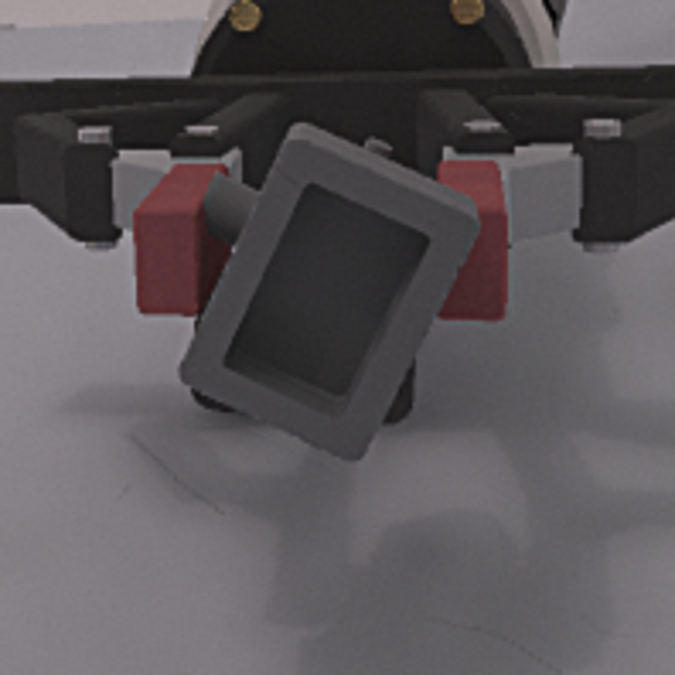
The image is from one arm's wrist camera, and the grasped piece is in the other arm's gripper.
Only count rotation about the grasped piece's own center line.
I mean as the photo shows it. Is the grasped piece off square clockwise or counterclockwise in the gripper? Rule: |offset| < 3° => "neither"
clockwise
